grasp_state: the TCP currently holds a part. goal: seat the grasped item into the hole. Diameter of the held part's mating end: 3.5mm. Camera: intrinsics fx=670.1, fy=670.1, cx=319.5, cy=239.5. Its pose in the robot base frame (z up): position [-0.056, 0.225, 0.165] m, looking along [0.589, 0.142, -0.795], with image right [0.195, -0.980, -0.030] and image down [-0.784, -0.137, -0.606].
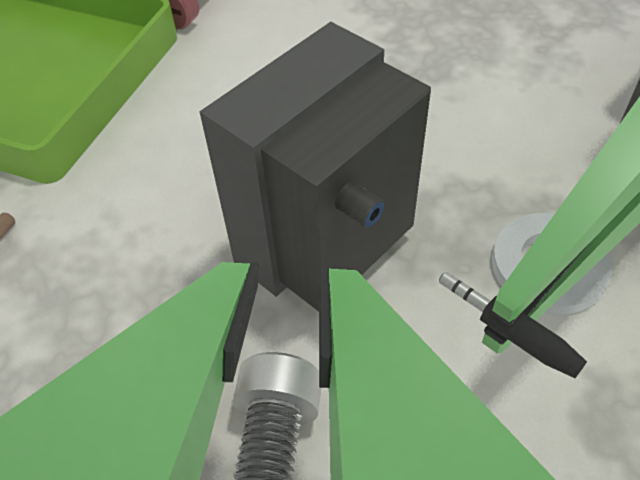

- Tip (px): (441, 276)
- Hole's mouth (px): (374, 214)
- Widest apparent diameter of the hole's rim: 16 px
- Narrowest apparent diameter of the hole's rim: 6 px
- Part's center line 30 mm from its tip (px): (546, 347)
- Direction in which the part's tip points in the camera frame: [-0.74, -0.52, 0.43]
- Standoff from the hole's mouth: 24.4 mm
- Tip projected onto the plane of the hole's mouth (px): (367, 226)
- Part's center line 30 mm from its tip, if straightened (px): (546, 347)

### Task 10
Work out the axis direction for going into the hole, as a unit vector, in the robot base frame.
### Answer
[0.52, 0.85, 0.00]

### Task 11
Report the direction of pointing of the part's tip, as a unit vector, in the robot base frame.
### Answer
[0.52, 0.85, 0.00]

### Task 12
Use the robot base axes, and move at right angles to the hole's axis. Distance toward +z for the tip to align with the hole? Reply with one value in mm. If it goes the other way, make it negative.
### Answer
2.4

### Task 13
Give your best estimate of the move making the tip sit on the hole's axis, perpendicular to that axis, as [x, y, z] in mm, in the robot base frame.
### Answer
[2.5, -1.5, 2.4]
